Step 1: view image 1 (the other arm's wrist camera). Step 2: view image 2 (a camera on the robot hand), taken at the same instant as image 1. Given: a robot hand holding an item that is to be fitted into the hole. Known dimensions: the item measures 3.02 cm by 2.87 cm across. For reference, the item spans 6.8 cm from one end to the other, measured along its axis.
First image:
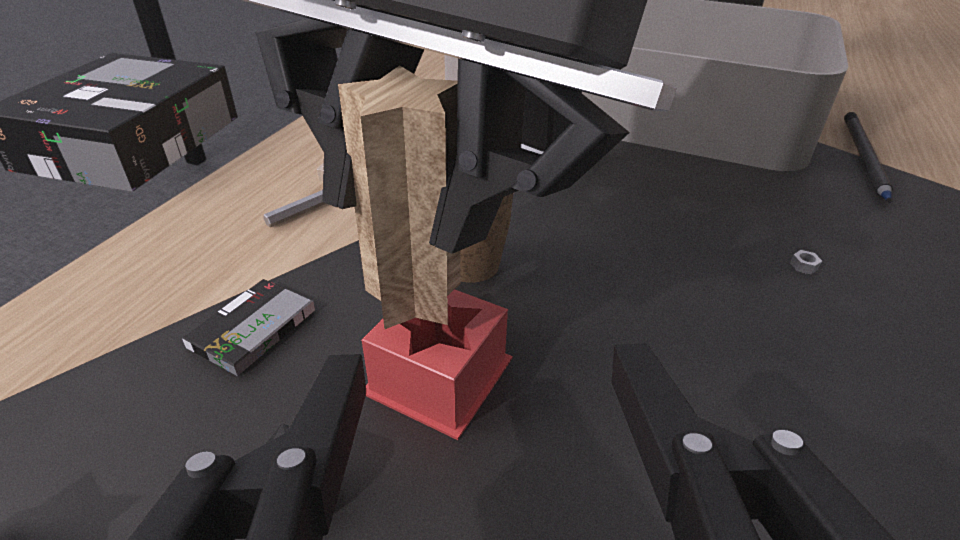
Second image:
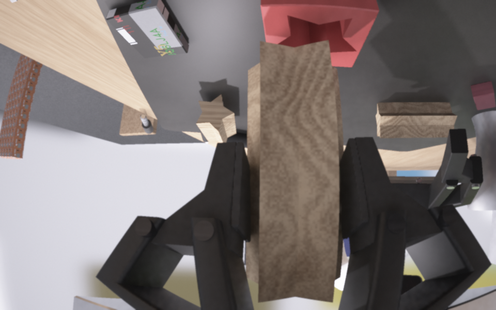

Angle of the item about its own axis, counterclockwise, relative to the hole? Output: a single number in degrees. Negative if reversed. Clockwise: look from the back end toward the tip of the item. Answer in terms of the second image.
0
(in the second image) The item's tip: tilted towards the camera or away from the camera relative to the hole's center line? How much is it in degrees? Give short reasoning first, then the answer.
If it were straight, the item would be seen about 60° from end-on
It's seen about 61° from end-on
Its back end leans 61 - 60 = 1° away from the camera, so its tip points towards the camera
Answer: 1° towards
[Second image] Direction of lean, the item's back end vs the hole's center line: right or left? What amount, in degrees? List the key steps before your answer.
Tip at [293, 61]
50 mm back along its center line: [296, 226]
If it were straight, that would be at [291, 227]
The difference has a component of 4.3 px right
At about 3.54 px/mm, that's 4.3 / 3.54 = 1.2 mm
Its back end leans asin(1.2 / 50) = 1° that way, so its tip points left
Answer: 1° right
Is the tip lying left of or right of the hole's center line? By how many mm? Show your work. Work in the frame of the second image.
Tip at [293, 61], hole at [316, 40]
Gap along the axis ≈ 8.0 mm
Pushed straight in, it lands at [292, 41]
Its miss has a component of 23.6 px left
Scale that way ≈ 3.03 px/mm
Offset = 23.6 / 3.03 = 7.8 mm
Answer: 7.8 mm left
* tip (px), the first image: [414, 297]
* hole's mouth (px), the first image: [437, 323]
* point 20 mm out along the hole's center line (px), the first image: [435, 274]
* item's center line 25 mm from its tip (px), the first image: [410, 234]
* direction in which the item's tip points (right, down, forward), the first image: [-0.03, 0.77, 0.64]
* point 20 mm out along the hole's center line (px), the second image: [320, 96]
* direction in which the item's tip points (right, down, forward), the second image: [0.01, -0.99, 0.12]
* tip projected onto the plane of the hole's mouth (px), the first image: [415, 316]
